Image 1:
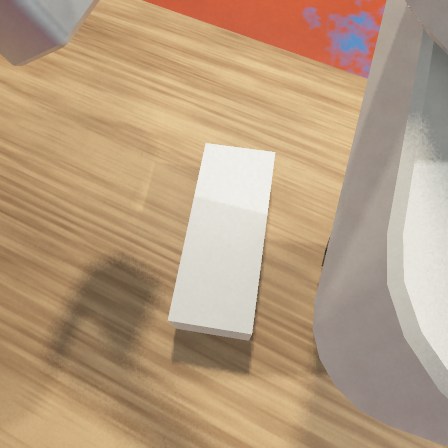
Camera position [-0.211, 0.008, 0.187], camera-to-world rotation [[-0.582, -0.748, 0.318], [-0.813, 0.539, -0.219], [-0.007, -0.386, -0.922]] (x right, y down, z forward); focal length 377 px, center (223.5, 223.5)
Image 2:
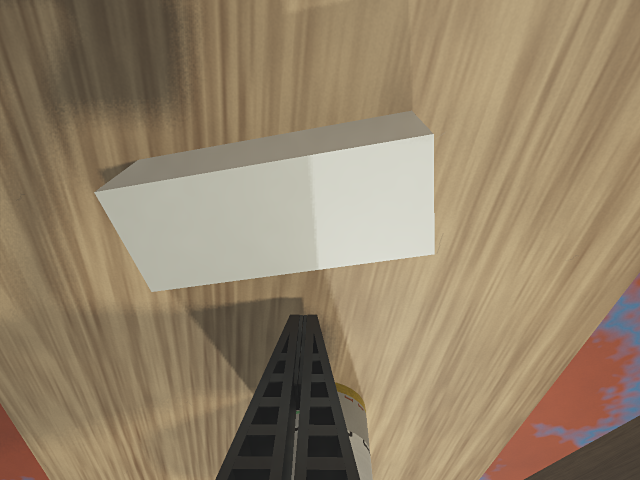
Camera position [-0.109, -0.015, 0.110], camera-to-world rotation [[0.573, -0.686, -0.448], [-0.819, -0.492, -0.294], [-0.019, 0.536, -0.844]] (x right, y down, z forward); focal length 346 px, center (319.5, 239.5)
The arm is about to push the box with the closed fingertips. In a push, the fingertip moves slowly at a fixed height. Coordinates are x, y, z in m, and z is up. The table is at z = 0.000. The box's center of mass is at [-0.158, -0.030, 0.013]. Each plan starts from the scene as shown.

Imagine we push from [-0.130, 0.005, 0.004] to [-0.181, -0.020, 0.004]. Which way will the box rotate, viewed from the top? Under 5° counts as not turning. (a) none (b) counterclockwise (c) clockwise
b

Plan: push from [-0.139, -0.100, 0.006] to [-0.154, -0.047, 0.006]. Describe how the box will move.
It slides, and turns counterclockwise by about 20° (seen from above).

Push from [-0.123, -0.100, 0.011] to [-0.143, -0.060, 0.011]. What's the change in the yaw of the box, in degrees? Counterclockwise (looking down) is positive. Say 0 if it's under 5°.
0

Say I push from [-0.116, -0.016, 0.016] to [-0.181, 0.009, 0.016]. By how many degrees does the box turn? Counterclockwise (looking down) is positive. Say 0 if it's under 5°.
14

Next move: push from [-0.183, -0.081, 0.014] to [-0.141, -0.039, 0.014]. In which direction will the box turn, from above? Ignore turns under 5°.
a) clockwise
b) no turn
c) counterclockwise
c

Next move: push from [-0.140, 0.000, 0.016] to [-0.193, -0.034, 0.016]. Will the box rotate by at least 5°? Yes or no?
Yes

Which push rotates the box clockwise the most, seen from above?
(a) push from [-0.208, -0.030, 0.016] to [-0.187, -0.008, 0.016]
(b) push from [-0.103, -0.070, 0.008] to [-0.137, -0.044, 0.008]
(a)
